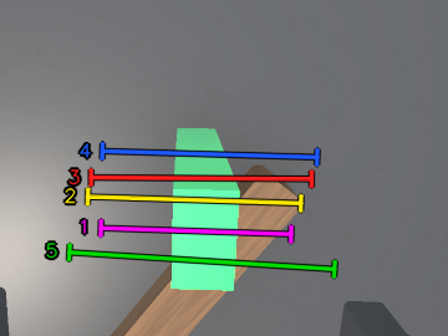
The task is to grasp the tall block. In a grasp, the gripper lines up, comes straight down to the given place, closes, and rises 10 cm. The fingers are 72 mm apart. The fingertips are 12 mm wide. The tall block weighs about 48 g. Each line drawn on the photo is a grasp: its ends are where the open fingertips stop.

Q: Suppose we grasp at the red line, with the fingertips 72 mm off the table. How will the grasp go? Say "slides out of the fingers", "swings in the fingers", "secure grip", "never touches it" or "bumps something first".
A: secure grip
